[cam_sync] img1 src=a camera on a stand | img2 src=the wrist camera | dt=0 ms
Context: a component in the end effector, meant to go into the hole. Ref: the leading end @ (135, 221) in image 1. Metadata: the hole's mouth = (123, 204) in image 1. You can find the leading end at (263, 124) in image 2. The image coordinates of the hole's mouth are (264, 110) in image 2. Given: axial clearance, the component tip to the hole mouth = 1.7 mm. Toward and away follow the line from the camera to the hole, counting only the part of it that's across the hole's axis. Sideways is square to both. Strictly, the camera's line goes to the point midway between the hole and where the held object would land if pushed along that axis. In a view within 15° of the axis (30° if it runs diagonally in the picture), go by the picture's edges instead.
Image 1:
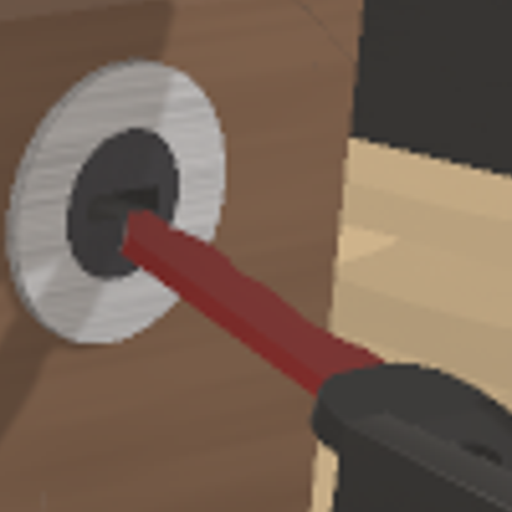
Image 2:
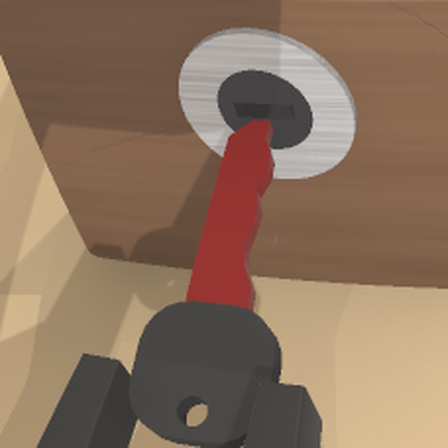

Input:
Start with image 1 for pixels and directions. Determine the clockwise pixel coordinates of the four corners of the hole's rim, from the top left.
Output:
(88, 197), (159, 184), (157, 211), (86, 224)
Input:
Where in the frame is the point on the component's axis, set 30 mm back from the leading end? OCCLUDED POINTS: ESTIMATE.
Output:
(361, 387)
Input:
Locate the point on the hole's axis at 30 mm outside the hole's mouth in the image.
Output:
(363, 293)
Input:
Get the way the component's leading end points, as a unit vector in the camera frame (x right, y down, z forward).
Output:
[-0.57, -0.43, 0.70]
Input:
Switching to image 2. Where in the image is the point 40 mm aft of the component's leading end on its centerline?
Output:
(202, 385)
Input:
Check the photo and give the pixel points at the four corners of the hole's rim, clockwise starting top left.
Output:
(233, 102), (292, 105), (296, 119), (237, 116)
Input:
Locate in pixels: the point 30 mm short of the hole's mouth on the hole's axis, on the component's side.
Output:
(198, 264)
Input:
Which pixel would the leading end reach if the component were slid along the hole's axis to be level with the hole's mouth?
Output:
(266, 117)
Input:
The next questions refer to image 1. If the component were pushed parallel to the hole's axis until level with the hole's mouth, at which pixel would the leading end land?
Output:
(122, 216)
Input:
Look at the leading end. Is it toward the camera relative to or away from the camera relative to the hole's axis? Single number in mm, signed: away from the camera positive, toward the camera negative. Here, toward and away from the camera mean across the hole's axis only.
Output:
0.5
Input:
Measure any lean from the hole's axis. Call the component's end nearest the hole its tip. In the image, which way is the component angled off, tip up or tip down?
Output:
Tip up
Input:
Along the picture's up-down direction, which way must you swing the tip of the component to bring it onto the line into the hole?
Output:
Downward
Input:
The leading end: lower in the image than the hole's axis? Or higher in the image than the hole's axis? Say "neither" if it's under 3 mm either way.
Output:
neither
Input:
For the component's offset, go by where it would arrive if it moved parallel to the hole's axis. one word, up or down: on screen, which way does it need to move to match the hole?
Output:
up
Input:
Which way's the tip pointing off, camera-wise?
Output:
Toward the camera.
